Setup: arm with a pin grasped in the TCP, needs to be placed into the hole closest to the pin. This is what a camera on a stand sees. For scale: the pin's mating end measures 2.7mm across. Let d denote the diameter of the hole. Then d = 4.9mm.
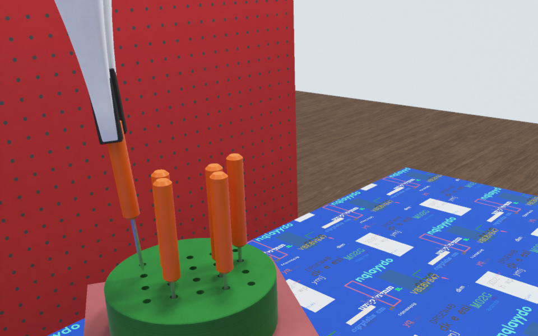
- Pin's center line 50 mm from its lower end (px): [128, 199]
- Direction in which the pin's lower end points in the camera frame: [0.11, 0.94, 0.33]
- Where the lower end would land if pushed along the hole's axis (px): [143, 276]
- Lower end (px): [143, 271]
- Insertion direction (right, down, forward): [0.03, 0.95, 0.31]
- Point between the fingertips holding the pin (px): [114, 137]
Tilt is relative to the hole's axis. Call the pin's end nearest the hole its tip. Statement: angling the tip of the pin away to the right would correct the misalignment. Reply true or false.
false
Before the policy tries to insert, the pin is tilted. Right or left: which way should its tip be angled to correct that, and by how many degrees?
Left, 4 degrees
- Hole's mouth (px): [143, 275]
